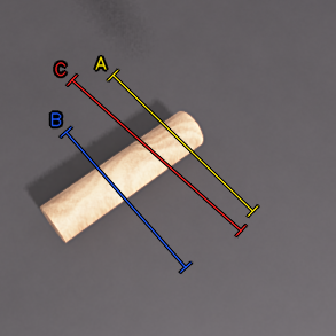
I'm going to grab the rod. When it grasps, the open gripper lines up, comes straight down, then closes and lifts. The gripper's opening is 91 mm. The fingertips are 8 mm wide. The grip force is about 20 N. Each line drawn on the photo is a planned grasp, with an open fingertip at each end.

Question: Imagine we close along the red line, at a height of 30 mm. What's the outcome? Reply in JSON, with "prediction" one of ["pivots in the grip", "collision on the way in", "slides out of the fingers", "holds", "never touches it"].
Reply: {"prediction": "never touches it"}
